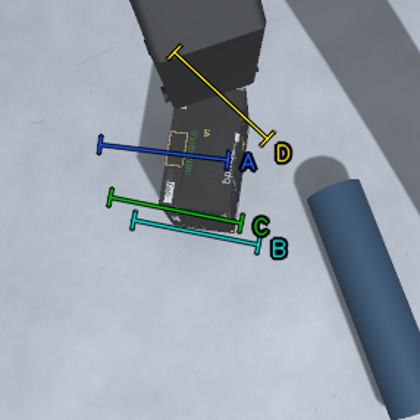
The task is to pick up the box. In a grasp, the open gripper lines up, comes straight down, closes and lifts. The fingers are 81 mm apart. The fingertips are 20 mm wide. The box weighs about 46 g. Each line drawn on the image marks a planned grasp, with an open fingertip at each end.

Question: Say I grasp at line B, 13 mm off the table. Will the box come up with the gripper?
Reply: Yes.
